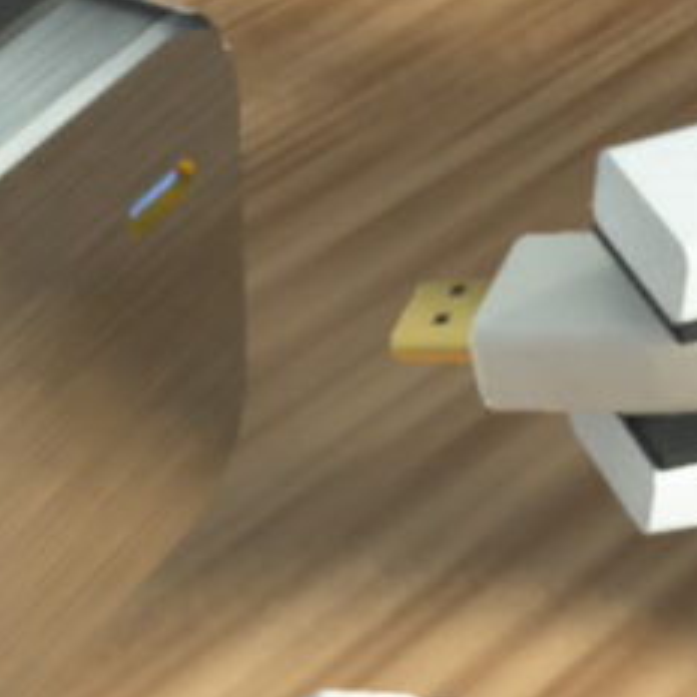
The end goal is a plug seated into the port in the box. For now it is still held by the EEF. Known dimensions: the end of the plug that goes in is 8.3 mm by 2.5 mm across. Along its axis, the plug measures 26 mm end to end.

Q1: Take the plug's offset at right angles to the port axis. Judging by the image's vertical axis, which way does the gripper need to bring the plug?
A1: Up
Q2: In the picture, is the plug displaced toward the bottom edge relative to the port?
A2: Yes
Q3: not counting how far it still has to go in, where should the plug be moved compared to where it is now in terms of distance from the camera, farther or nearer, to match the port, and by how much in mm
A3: farther, 3.8 mm
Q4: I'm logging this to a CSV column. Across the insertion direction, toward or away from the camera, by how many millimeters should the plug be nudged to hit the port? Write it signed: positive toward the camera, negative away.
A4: -3.8
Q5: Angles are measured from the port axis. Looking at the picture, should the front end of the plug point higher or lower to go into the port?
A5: higher
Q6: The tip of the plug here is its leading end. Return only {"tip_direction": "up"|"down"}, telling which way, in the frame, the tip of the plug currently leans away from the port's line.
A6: {"tip_direction": "down"}
